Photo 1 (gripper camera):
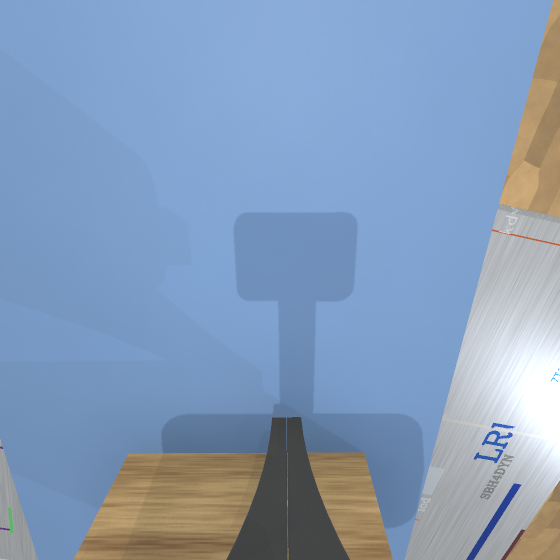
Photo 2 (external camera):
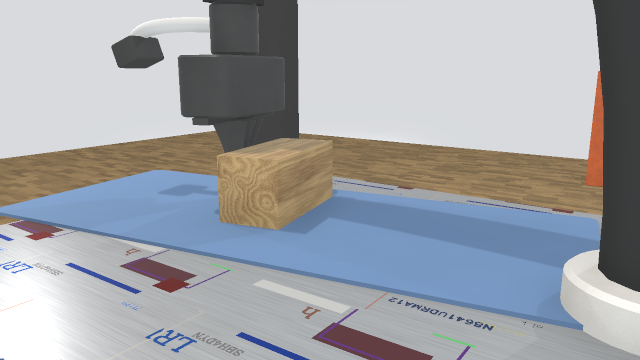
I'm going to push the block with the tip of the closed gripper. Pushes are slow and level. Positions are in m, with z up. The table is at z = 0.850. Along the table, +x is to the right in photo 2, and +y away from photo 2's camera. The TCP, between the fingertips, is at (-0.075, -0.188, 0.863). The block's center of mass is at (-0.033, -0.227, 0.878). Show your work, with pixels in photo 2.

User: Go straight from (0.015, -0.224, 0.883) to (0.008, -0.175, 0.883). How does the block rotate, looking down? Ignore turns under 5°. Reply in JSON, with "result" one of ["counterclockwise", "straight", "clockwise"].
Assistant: Center of mass: (280, 178)
Path: (333, 171) to (325, 161)
Looking along the push, its line passes 0.048 m right of the center of mass.
Pushing on the right turns it counterclockwise.
Answer: {"result": "counterclockwise"}
